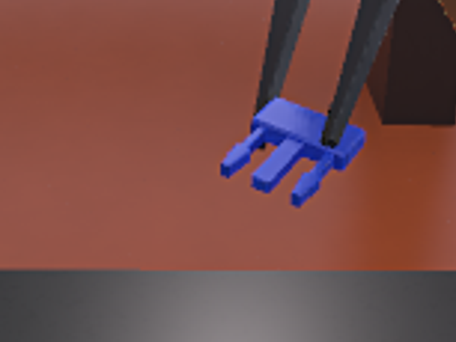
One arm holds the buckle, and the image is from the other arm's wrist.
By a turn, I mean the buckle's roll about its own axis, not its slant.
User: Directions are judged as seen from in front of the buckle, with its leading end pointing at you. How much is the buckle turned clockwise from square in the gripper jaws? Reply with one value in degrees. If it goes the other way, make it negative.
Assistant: 29
